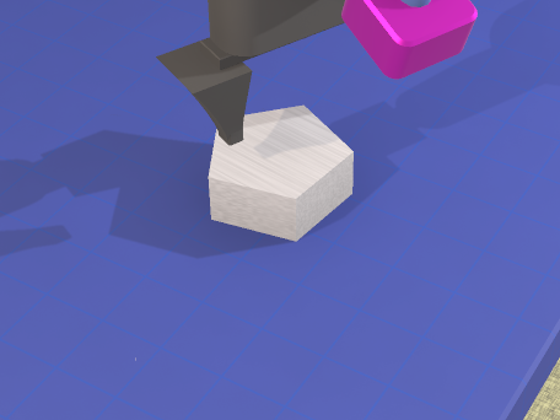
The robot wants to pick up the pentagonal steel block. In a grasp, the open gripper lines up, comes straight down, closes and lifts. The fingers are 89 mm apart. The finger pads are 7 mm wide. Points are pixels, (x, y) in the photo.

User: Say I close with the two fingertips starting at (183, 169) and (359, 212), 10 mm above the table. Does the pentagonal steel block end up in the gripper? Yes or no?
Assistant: Yes
